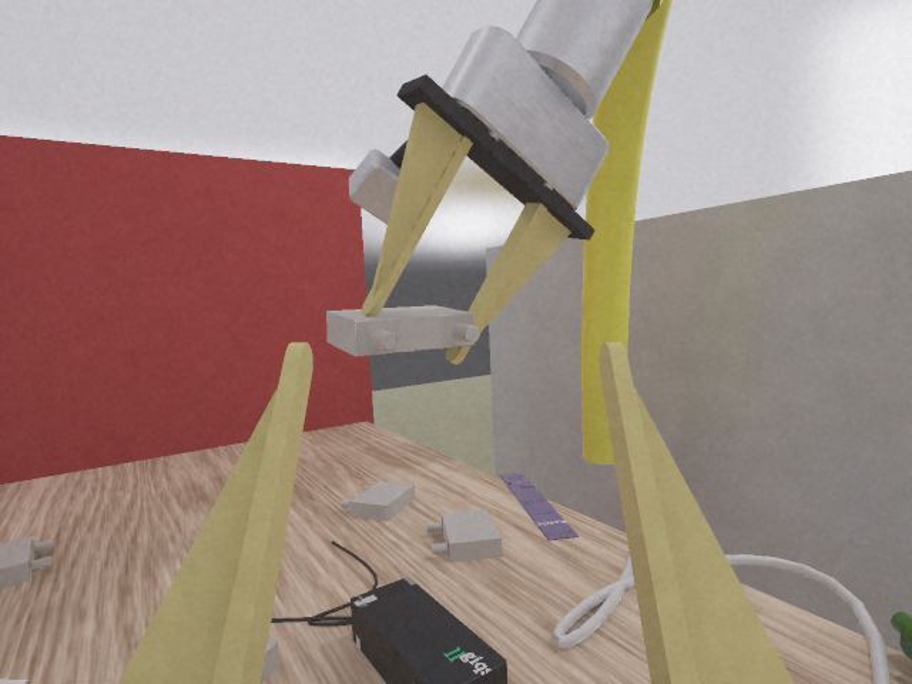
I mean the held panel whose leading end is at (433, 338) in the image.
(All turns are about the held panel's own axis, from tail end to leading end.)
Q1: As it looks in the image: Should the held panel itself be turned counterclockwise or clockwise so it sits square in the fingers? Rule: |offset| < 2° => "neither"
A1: clockwise
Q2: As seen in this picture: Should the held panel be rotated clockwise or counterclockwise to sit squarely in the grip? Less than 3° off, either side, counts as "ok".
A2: clockwise
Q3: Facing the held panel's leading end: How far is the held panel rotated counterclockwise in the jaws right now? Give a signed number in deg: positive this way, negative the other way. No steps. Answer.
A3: 30
